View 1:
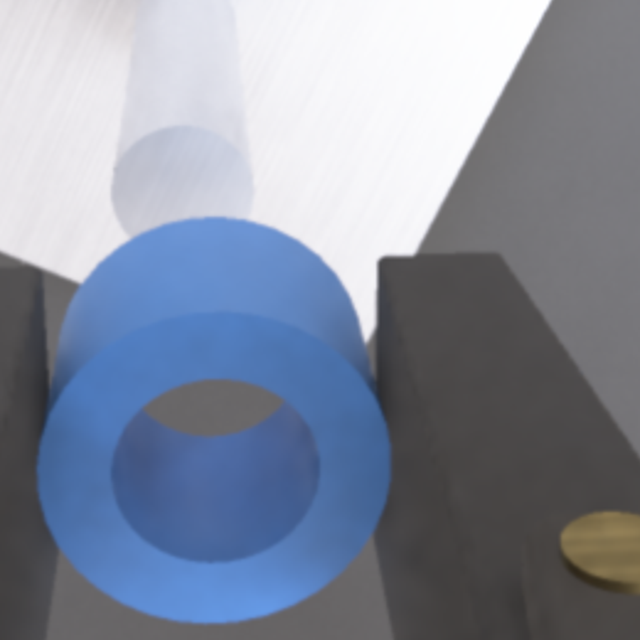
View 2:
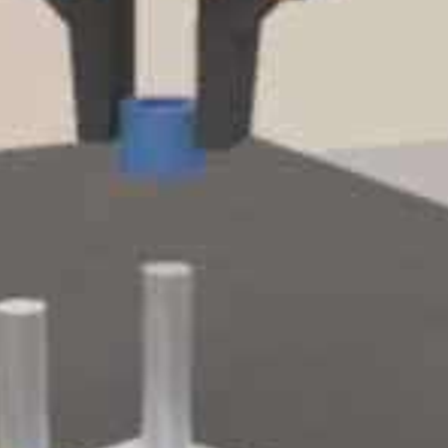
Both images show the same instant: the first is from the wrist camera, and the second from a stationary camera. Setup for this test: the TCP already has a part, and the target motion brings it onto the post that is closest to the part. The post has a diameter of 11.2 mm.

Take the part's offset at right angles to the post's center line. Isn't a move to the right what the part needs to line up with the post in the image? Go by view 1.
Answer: No
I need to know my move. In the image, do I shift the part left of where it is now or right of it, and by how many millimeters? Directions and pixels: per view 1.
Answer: Left of it, 2.0 mm
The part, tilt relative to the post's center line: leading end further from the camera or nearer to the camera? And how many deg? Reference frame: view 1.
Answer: 0°
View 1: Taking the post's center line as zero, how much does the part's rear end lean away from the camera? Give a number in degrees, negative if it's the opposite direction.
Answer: 0
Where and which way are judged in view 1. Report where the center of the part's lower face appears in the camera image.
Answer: (212, 356)
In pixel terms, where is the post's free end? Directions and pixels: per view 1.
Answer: (182, 193)
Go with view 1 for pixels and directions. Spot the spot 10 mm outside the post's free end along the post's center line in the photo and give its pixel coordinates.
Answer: (181, 242)
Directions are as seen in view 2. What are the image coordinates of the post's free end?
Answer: (167, 268)
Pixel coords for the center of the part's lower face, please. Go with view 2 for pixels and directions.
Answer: (164, 168)
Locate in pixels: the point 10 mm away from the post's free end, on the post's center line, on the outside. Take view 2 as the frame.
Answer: (167, 225)
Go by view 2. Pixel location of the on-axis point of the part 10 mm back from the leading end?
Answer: (164, 123)
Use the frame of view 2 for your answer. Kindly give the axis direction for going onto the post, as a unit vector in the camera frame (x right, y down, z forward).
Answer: [0.01, 0.91, 0.42]
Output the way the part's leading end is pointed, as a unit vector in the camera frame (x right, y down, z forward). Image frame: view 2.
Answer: [0.02, 0.91, 0.42]
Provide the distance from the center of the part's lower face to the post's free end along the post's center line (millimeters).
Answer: 22.1
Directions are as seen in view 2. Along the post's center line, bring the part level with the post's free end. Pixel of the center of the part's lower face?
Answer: (163, 265)
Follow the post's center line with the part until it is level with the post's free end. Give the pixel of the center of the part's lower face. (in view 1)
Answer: (209, 230)
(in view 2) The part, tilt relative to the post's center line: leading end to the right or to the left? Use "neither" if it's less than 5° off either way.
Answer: neither
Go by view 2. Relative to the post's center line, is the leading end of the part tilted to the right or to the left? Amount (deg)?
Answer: 0°
